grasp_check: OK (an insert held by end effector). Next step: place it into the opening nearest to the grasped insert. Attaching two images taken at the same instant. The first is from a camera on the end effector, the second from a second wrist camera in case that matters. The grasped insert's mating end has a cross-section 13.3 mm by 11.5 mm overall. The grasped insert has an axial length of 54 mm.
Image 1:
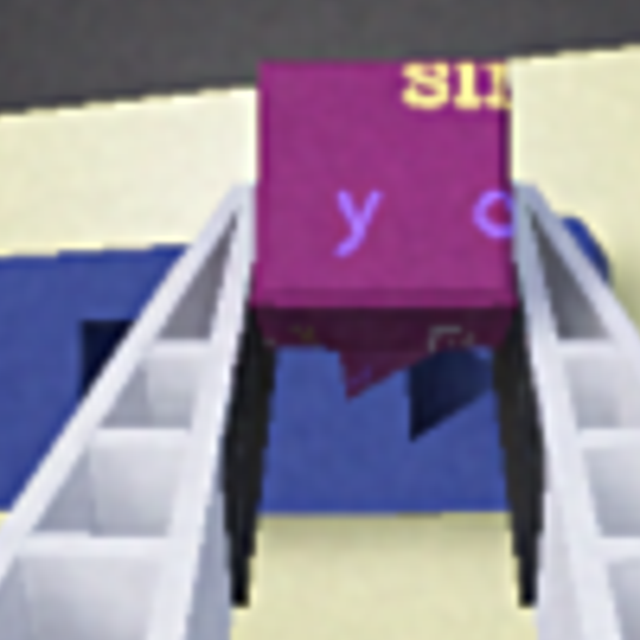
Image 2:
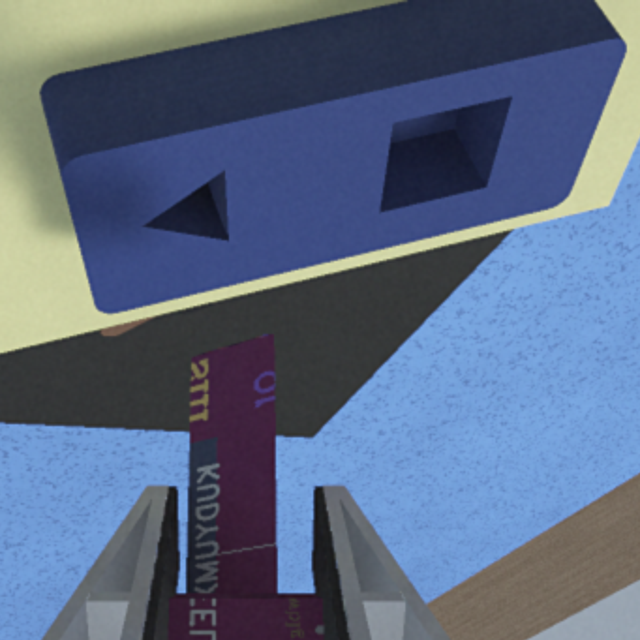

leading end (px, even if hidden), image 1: [383, 340]
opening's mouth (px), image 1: [443, 378]
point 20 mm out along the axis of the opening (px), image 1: [399, 361]
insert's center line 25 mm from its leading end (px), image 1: [383, 280]
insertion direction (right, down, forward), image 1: [0.28, 0.26, 0.93]
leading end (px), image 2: [245, 353]
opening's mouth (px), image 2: [198, 213]
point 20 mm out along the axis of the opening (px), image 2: [234, 315]
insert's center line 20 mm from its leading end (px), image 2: [245, 484]
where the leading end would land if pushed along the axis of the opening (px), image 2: [199, 221]
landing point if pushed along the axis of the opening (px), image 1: [442, 364]
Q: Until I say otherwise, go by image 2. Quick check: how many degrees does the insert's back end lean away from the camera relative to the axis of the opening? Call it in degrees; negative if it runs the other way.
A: 2.0
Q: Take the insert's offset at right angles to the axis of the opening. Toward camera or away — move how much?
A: 1.7 mm toward the camera.
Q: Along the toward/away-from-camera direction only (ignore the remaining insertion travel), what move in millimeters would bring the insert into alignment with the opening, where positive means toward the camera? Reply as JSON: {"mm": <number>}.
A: {"mm": 1.7}
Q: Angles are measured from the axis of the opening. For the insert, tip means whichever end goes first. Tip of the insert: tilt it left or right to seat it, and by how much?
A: Left by 16.7°
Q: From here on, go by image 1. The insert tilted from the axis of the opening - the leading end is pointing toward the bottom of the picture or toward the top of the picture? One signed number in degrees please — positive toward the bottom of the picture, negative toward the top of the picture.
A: 5.0
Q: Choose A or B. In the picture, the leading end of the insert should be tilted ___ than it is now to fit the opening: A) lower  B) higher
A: B
